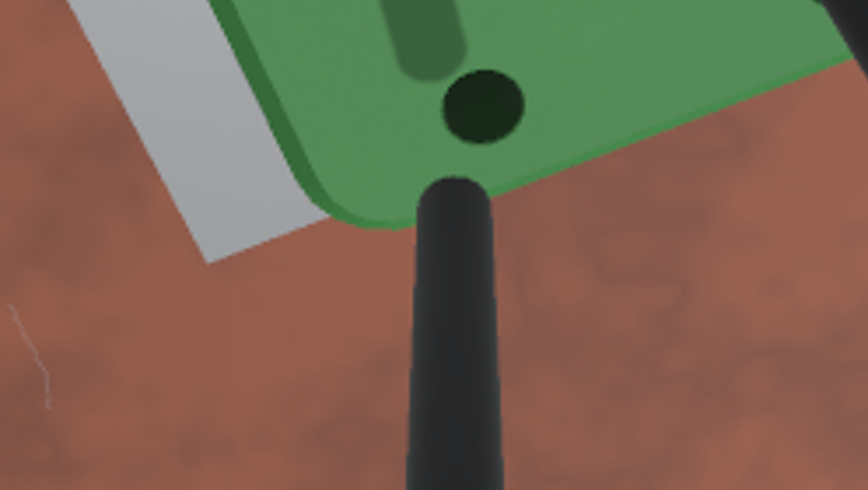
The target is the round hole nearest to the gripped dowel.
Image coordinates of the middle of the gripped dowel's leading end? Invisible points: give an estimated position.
(454, 211)
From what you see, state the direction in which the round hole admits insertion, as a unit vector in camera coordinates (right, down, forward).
[-0.13, -0.55, 0.82]
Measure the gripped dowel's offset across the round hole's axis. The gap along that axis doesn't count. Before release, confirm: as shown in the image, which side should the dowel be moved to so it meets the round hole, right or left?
Right
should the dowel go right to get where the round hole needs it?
yes
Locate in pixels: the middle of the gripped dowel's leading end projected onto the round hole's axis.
(512, 213)
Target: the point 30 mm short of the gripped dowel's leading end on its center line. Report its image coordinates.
(454, 404)
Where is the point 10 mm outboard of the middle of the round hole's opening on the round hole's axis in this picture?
(500, 172)
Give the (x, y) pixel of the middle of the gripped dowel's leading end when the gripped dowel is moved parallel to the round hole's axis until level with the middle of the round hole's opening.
(429, 105)
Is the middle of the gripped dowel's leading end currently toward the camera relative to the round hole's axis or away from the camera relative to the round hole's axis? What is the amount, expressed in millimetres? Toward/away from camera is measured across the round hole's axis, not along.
toward, 1 mm
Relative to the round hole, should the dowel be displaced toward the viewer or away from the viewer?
Away from the viewer
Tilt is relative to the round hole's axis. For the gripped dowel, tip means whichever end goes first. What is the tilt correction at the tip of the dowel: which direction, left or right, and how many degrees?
Left, 4.5°
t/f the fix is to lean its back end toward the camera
false
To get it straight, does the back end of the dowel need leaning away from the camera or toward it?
Away from the camera
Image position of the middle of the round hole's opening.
(482, 107)
